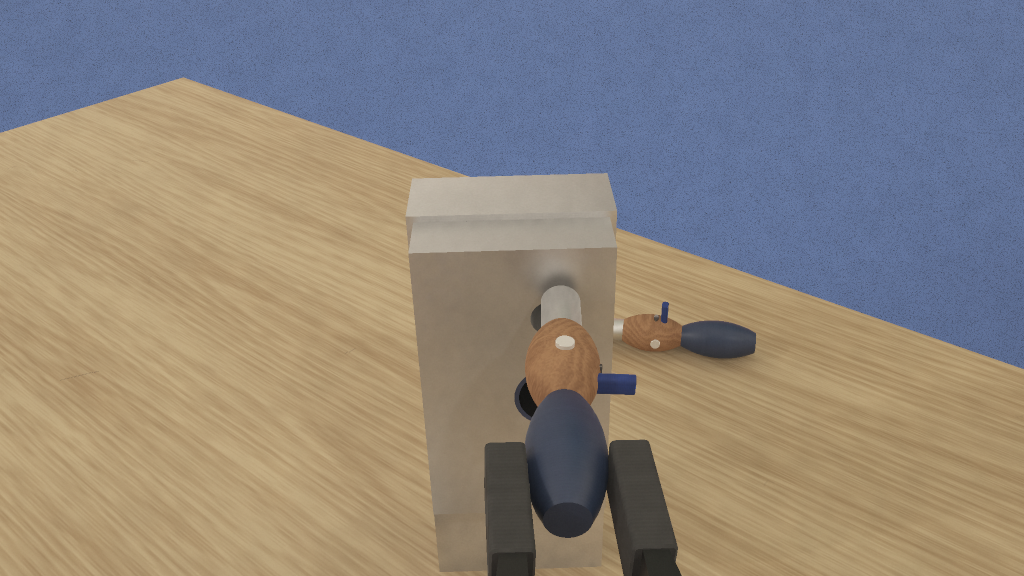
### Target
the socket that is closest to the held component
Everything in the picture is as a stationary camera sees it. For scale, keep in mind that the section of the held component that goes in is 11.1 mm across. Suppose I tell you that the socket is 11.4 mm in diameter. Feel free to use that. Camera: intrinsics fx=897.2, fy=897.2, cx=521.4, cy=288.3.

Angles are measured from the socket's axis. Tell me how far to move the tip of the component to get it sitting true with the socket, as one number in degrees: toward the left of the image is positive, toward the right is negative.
3°

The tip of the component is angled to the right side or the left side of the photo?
It is angled to the right side.

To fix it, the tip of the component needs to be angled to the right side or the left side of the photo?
It needs to be angled to the left side.

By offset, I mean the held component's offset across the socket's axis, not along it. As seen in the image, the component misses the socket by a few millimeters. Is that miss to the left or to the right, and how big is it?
To the right, 3.5 mm

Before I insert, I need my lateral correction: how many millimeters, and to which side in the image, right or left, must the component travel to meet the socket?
3.5 mm, left

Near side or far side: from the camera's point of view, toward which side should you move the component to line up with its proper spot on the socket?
Far side

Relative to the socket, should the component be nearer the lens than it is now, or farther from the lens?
Farther

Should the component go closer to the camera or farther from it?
Farther
